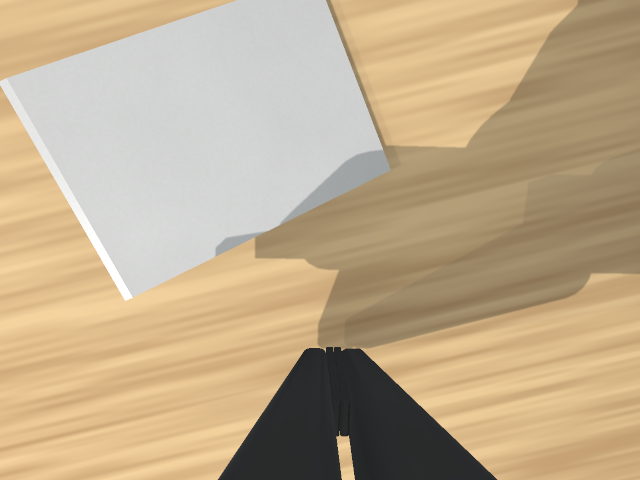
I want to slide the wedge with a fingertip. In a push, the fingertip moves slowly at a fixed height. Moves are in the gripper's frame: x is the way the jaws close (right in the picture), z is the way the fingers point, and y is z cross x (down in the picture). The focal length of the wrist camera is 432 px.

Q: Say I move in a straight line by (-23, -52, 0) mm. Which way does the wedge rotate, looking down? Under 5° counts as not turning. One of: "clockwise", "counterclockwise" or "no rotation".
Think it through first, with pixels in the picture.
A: The push goes from (332, 361) to (252, 184).
In the picture, it goes mostly up.
The center of mass is at (192, 147).
The push's line passes right of the center of mass.
Pushing up, right of the center of mass, turns it counterclockwise.
Answer: counterclockwise

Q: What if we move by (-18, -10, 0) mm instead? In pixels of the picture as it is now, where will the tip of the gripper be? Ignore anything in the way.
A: (272, 330)
